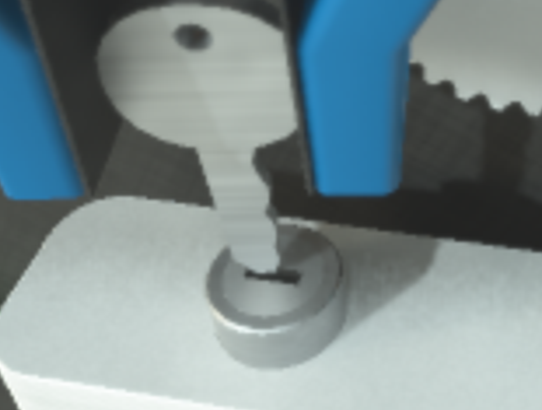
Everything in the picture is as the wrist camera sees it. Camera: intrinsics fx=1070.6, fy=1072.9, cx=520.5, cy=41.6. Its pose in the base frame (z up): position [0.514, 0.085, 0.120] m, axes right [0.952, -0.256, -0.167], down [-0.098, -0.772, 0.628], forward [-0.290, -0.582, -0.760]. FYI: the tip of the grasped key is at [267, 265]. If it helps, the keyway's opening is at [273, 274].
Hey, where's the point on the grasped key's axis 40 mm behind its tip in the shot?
[203, 51]
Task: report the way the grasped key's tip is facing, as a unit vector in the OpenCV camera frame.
[0.01, 0.71, 0.70]
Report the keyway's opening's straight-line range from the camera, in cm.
15.0 cm
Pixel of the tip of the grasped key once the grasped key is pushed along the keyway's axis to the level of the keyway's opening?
[269, 272]
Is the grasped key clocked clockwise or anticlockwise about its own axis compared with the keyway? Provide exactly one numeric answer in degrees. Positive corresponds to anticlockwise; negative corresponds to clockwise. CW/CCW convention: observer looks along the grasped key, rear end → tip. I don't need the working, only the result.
+11.3
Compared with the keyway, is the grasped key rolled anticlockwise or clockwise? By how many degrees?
Anticlockwise, 11.3°
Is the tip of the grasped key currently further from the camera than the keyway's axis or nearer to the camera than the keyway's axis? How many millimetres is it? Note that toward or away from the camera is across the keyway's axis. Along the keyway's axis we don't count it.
Further, 0.5 mm
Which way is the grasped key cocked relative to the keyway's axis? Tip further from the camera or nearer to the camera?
Further
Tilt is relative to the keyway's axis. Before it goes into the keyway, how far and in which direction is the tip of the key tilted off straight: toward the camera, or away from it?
4.3° away from the camera
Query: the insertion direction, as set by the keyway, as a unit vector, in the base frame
[-0.26, -0.96, 0.00]
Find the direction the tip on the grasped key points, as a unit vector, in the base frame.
[-0.27, -0.96, -0.08]
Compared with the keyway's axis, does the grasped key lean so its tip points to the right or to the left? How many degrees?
Right, 2.2°
